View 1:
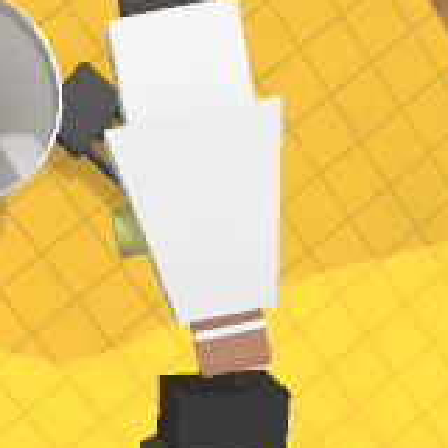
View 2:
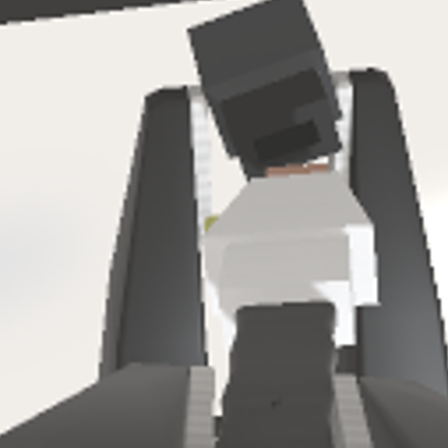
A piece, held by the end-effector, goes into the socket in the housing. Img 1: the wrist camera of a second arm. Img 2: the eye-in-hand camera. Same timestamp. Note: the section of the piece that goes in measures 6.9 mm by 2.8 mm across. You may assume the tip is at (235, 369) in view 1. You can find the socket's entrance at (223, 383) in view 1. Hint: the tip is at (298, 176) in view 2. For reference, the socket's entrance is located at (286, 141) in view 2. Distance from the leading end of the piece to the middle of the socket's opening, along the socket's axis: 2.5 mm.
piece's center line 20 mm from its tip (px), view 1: (197, 165)
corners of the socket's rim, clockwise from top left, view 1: (184, 380), (252, 376), (263, 386), (193, 391)
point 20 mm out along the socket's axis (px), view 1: (234, 185)
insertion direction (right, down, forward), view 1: [-0.03, 0.92, 0.39]
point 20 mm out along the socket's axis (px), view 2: (322, 249)
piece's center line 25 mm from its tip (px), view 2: (289, 274)
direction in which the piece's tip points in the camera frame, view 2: [0.11, -0.47, 0.87]
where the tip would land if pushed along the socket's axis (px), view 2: (294, 163)
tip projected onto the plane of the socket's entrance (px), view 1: (234, 394)
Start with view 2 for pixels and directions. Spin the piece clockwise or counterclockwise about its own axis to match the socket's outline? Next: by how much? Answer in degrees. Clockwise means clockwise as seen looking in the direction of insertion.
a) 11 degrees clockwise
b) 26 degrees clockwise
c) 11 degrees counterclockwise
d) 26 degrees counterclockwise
c
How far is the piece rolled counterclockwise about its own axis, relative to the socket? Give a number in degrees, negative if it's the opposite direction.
-11
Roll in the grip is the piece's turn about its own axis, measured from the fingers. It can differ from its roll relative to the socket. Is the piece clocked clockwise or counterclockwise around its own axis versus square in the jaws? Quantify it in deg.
10 degrees counterclockwise
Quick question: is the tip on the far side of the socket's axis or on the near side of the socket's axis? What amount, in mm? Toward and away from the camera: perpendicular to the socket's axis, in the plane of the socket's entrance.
3 mm to the far side
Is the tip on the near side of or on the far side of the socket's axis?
far side
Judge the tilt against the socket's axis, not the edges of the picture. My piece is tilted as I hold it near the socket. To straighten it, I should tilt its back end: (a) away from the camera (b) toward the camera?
a
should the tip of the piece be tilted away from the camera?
no
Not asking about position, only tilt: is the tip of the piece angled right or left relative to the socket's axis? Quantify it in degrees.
9 degrees right
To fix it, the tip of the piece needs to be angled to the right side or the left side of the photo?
It needs to be angled to the left side.
